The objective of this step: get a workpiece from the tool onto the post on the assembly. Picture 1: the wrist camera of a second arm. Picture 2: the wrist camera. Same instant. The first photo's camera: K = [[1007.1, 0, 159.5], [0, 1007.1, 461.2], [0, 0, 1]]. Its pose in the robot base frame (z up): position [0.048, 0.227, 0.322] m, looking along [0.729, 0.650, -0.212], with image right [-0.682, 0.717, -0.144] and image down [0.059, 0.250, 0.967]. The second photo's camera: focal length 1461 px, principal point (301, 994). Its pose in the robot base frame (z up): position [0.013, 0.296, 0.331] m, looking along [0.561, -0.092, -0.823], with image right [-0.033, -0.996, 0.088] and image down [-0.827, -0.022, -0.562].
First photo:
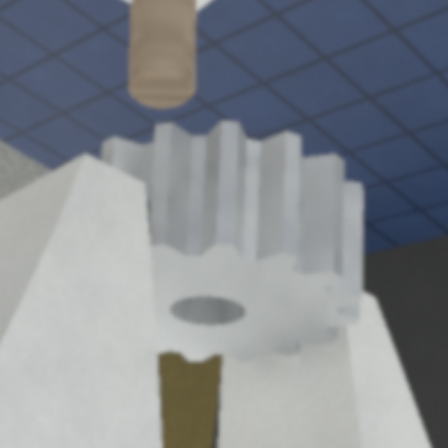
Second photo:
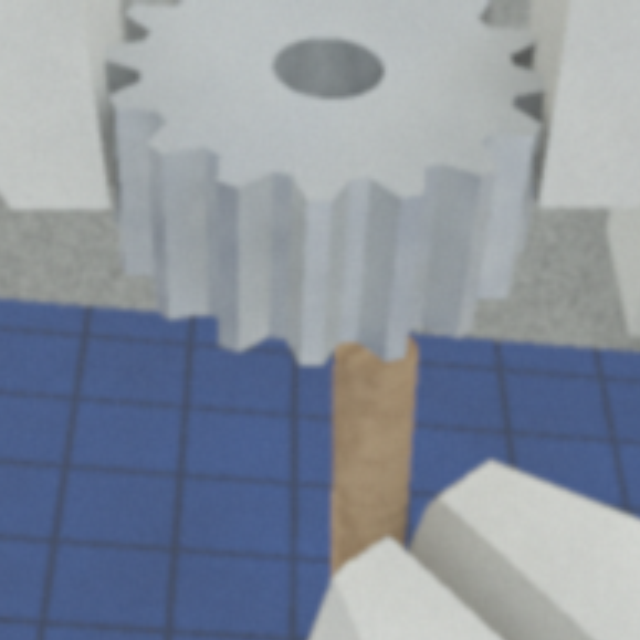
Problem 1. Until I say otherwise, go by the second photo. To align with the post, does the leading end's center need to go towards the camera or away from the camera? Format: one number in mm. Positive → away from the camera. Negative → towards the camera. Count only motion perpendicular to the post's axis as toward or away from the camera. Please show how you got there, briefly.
The second photo: leading end at (319, 232), post at (376, 345)
The first photo: leading end at (212, 204), post at (161, 92)
Let g be the gap along the axis, d the offset away from the second photo's camera, and s the offset to the right in the second photo
s ≈ -4.2 mm
In the second photo it looks 6.9 mm out along the axis: 0.81 g + 0.59 d + 0.01 s = 6.9
In the first photo it looks 5.0 mm across the axis (right is positive): -0.72 d - 0.69 s = 5.0
Solving: g = 10.7 mm, d = -2.9 mm
Answer: +2.9

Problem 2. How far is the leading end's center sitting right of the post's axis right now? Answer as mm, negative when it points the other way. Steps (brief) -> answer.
Leading end at (319, 232), post at (376, 345)
Gap along the axis ≈ 10.8 mm
Pushed straight on, it lands at (319, 369)
Its miss has a component of 56.1 px left
Scale that way ≈ 13.29 px/mm
Offset = 56.1 / 13.29 = 4.2 mm
Answer: -4.2

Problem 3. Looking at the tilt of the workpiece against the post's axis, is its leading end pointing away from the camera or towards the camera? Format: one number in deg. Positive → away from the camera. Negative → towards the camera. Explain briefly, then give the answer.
Leading end at (319, 232)
10 mm back along its center line: (327, 80)
If it were straight, that would be at (320, 80)
The difference has a component of 0.5 px away from the camera
At about 8.96 px/mm, that's 0.5 / 8.96 = 0.1 mm
Its back end leans asin(0.1 / 10) = 1° that way, so its leading end points towards the camera
Answer: -1

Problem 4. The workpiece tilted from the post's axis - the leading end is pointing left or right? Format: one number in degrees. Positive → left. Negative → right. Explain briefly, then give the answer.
Leading end at (319, 232)
10 mm back along its center line: (327, 80)
If it were straight, that would be at (320, 80)
The difference has a component of 7.6 px right
At about 16.01 px/mm, that's 7.6 / 16.01 = 0.5 mm
Its back end leans asin(0.5 / 10) = 3° that way, so its leading end points left
Answer: +3

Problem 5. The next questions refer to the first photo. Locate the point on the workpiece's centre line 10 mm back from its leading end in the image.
(208, 303)

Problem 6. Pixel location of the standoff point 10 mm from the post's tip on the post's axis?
(159, 189)

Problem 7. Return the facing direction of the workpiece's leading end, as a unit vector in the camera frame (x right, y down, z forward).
[0.06, -0.97, 0.23]

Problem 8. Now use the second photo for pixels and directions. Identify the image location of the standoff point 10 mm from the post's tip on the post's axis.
(381, 219)

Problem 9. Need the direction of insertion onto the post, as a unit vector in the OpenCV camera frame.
[0.01, 0.49, 0.87]

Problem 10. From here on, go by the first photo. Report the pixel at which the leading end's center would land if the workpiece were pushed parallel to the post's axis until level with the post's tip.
(213, 100)
